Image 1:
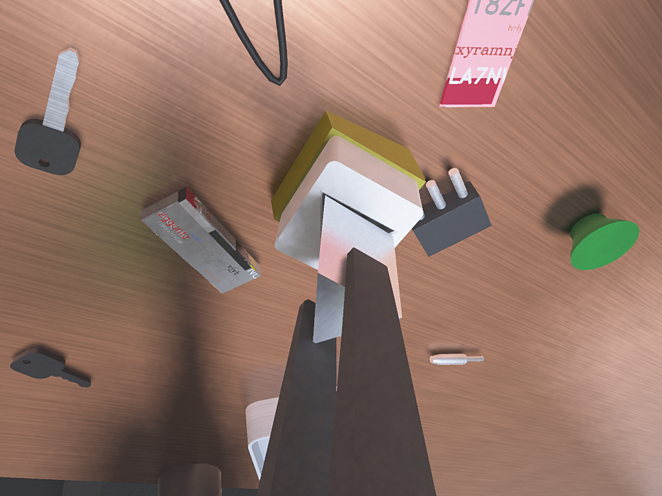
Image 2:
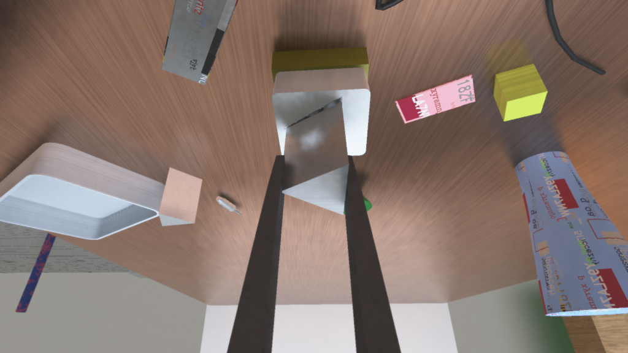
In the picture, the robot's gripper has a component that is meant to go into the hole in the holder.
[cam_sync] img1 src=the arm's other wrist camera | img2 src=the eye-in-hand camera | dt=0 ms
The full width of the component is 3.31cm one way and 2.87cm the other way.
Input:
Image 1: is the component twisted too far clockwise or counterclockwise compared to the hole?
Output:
clockwise
